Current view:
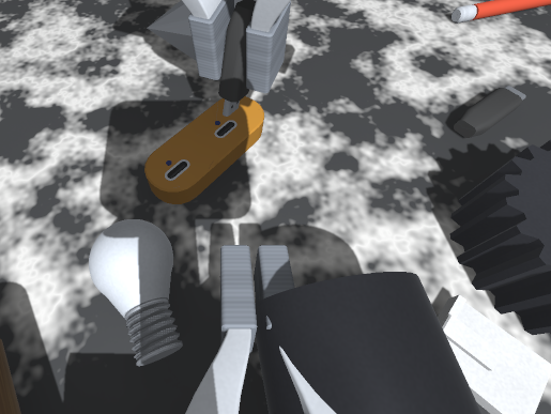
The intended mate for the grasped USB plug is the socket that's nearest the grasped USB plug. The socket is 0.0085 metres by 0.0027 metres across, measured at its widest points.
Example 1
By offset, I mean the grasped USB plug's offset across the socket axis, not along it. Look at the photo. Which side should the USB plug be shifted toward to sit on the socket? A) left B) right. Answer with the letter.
A
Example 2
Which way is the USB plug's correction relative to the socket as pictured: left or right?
Left
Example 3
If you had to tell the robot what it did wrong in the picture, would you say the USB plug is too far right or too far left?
I'd say it's too far right.
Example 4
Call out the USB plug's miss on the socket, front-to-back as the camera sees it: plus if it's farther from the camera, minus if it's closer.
+1.8 mm
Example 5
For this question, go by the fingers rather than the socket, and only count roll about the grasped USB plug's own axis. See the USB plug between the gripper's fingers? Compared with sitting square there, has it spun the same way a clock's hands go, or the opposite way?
It has spun the same way as a clock's hands, by 9.1°.
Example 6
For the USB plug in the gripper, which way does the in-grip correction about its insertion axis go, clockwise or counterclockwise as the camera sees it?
counterclockwise
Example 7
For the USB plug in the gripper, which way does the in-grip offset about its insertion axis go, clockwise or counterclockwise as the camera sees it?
clockwise
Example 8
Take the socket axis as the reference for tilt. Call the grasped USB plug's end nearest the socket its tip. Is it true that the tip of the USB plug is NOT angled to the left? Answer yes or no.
no
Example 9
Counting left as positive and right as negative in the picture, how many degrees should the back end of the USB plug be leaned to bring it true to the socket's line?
7.5°
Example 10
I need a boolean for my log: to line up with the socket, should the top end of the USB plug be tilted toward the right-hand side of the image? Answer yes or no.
no
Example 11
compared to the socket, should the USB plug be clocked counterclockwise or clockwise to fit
clockwise
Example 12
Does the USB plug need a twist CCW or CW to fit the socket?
It needs an 8.4° twist CW.
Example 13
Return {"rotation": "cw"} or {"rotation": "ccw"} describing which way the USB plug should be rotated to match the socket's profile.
{"rotation": "cw"}
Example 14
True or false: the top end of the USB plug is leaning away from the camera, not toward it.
True
